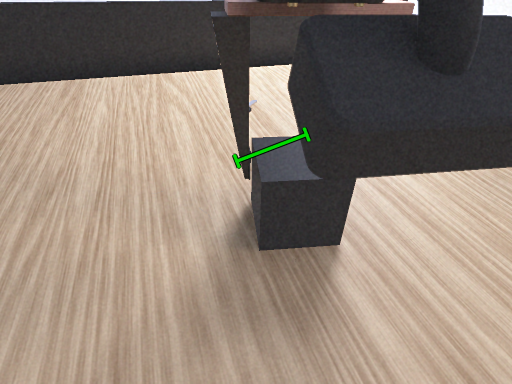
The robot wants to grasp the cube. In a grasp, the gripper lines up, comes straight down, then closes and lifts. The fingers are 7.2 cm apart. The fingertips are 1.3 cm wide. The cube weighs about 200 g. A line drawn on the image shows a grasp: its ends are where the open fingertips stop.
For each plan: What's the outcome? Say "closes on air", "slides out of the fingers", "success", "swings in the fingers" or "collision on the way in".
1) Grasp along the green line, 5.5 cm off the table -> slides out of the fingers
